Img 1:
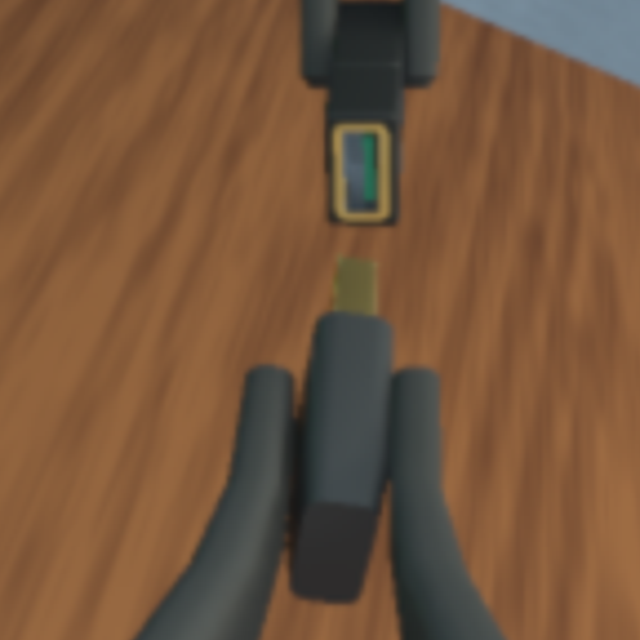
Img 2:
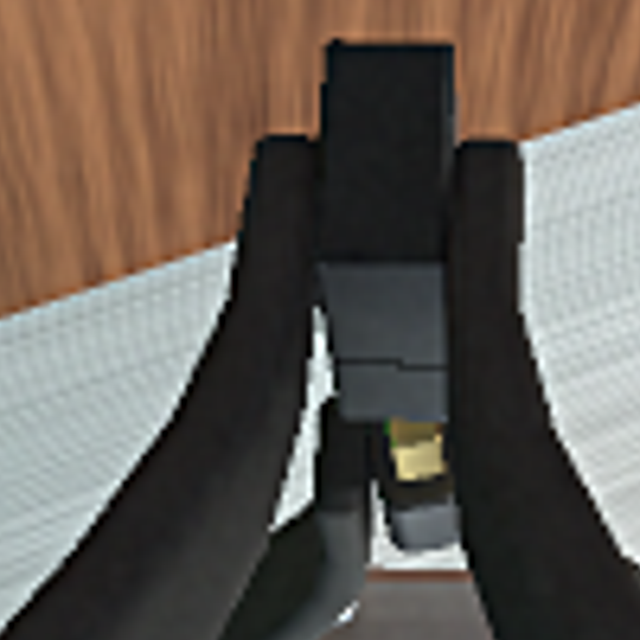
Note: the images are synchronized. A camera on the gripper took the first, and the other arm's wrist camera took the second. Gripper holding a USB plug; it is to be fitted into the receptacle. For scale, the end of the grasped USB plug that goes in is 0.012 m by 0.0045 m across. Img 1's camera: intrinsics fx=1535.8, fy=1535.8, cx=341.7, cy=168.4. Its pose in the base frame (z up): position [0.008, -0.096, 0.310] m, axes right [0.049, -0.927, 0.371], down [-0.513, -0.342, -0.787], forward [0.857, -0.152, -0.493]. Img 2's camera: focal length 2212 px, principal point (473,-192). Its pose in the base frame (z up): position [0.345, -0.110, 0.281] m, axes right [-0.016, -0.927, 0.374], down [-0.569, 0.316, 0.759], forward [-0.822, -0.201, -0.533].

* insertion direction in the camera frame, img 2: [-0.01, -0.55, -0.83]
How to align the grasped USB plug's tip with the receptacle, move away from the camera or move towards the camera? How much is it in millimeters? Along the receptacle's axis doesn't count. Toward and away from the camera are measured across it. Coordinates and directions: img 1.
towards, 2.8 mm
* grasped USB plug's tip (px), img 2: (406,379)
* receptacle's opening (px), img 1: (361,172)
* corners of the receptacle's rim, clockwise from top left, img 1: (341,131), (379,131), (381,213), (344,212)
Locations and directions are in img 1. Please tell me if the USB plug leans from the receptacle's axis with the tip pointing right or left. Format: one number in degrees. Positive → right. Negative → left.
-1
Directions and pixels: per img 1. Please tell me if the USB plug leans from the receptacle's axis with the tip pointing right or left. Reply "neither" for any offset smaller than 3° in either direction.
neither
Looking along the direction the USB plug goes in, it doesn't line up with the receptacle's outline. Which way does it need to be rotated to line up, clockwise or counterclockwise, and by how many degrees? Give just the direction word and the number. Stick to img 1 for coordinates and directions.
counterclockwise 10
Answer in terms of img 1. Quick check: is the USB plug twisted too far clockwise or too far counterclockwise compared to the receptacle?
clockwise
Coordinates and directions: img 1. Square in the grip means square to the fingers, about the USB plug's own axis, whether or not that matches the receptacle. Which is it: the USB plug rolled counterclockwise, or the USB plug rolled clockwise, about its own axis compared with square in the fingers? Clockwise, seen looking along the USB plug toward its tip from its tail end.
clockwise
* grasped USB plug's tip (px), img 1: (349,297)
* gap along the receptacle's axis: 22.5 mm
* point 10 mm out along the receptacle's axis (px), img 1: (357,216)
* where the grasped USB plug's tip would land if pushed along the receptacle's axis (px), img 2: (397,287)
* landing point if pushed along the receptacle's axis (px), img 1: (358,191)
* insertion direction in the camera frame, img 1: [0.06, -0.53, 0.85]
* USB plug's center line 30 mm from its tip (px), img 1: (337,494)
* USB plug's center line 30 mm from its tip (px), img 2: (419,460)
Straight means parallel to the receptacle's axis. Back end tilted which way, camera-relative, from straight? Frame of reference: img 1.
Away from the camera.
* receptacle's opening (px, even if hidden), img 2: (400,320)
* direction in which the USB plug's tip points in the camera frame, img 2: [-0.02, -0.50, -0.87]
